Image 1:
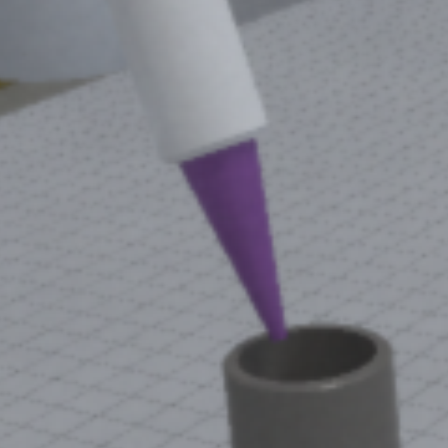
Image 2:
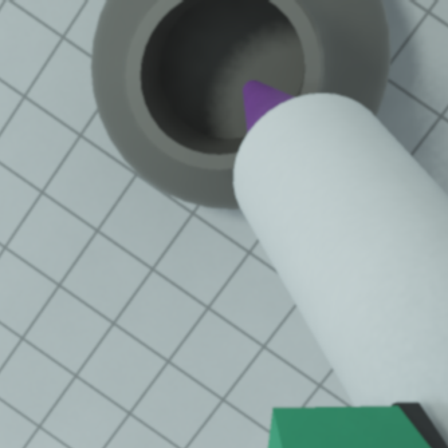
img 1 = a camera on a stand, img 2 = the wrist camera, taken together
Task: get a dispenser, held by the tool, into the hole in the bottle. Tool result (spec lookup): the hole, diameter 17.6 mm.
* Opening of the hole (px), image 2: (221, 72)
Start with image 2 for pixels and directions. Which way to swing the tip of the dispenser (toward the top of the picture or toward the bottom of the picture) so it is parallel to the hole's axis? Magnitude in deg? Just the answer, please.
14° down
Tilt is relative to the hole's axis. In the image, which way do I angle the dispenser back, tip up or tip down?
Tip down
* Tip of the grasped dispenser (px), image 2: (252, 89)
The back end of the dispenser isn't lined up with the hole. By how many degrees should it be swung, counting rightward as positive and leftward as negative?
-14°
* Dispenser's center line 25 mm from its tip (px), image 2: (308, 165)
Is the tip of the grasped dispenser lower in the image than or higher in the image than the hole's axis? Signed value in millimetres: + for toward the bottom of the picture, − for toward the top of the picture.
1.7
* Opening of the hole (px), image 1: (307, 354)
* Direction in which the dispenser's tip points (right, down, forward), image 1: [0.32, 0.95, 0.01]
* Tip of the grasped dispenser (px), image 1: (279, 339)
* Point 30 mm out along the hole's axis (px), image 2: (205, 83)
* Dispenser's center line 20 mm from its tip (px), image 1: (229, 188)
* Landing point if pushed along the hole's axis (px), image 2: (253, 89)
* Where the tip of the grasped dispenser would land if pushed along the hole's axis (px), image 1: (280, 350)
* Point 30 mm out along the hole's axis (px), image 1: (285, 124)
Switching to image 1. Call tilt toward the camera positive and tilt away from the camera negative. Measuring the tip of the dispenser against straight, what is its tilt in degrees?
+15°
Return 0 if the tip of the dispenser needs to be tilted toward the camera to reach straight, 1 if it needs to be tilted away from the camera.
1
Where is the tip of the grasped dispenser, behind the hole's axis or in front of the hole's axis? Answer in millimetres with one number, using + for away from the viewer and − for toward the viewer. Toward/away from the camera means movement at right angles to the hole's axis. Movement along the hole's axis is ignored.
2.0
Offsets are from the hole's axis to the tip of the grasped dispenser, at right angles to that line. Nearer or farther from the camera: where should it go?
nearer
